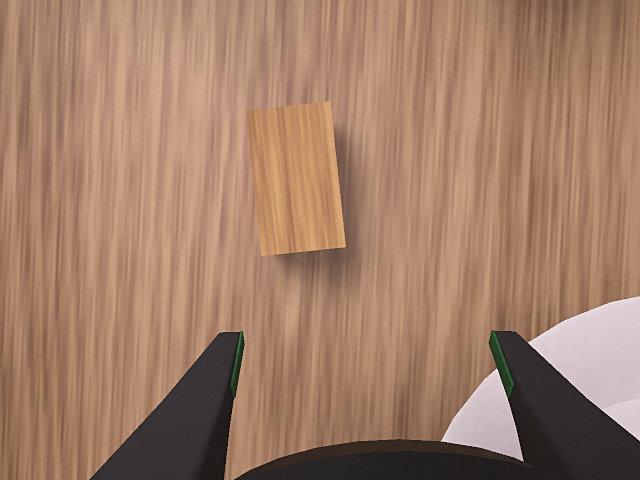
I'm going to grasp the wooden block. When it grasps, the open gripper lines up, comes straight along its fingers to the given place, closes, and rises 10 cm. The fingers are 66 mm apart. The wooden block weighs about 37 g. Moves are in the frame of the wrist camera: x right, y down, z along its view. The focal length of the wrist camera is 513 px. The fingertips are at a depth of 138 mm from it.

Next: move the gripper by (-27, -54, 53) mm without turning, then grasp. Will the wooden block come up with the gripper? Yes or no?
No
